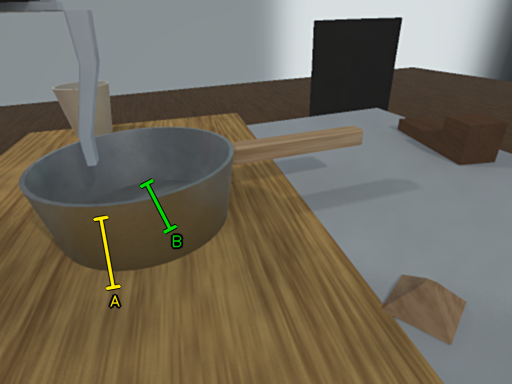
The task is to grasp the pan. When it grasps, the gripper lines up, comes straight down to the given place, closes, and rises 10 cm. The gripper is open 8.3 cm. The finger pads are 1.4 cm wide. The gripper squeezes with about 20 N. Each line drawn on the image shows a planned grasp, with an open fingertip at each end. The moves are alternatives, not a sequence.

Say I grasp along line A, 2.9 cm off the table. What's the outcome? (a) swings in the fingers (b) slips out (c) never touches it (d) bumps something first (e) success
a

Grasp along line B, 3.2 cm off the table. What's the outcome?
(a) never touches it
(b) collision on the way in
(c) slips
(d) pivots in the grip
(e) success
b
